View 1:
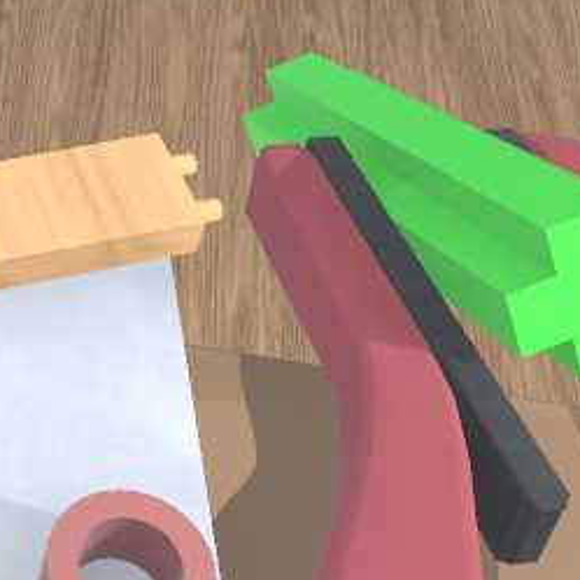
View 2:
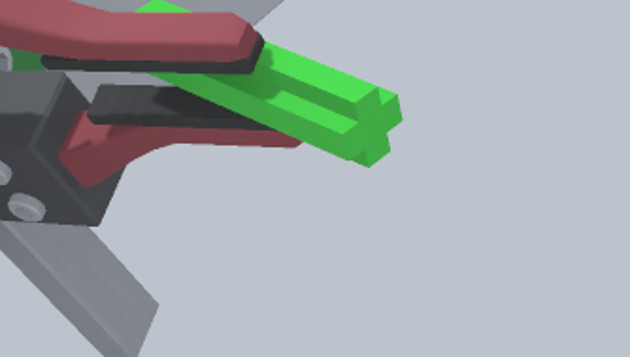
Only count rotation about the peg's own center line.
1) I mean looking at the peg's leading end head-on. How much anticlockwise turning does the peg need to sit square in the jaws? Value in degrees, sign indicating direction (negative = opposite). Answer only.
21
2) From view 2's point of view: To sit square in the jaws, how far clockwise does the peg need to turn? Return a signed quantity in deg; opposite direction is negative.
-21
